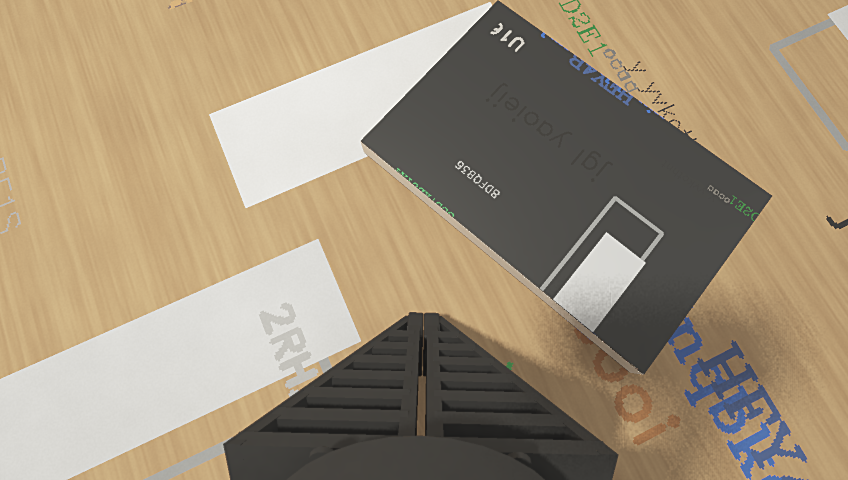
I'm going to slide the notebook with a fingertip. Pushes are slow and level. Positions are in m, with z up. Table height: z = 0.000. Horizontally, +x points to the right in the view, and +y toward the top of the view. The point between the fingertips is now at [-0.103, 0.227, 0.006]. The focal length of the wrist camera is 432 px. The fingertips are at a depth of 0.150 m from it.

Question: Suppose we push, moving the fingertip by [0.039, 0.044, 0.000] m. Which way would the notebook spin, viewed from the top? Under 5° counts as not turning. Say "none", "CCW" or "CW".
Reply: none

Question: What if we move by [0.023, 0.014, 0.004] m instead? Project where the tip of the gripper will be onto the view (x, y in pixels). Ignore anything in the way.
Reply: [488, 289]

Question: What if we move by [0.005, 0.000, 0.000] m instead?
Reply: [437, 331]

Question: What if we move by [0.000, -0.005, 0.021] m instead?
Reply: [423, 346]
